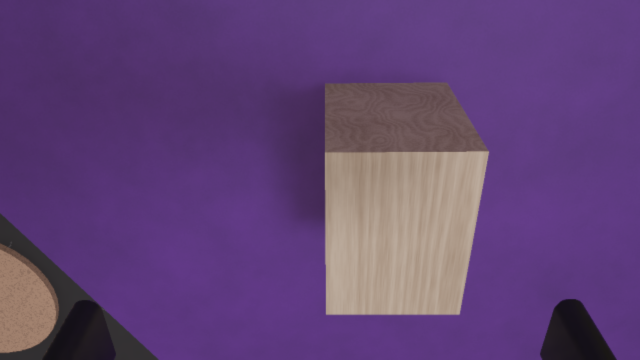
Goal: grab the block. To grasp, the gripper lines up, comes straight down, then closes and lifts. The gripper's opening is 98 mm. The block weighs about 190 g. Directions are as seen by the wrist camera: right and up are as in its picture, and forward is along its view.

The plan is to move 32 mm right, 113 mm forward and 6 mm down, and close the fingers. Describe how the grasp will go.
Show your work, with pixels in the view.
Open fingertips: (285, 266) and (503, 266)
Their height above the table: 53 mm
Way in: clear.
The fingers overlap it by 18 mm from their tips.
Width at the pads: 57 mm
Once gripped, the pads press on it head-on.
Weight: about 190 g
Center of mass: (389, 193), 28 mm horizontally from the middle of where it's gripped
The pads can hold that.
Answer: It's held firmly, and lifts cleanly.
